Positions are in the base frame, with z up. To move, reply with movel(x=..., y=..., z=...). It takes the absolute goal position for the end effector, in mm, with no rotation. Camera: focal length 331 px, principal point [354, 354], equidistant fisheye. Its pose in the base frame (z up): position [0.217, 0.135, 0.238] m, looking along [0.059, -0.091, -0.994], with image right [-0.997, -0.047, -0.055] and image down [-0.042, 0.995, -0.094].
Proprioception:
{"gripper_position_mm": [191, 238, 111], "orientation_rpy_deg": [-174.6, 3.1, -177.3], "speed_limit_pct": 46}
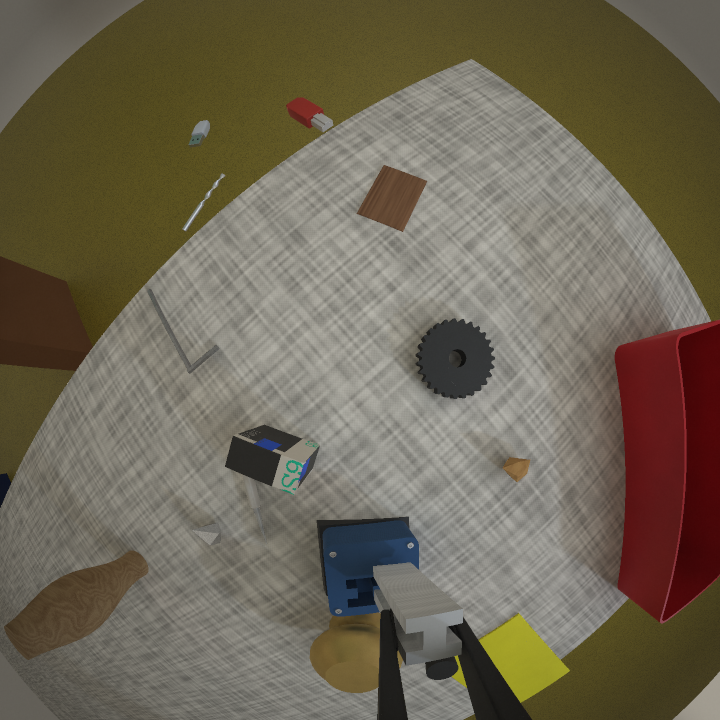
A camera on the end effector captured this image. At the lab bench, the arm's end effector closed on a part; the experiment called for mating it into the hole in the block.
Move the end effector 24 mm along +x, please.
movel(x=215, y=238, z=111)
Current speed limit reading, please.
46%
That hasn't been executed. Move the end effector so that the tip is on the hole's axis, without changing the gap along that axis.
movel(x=204, y=252, z=113)
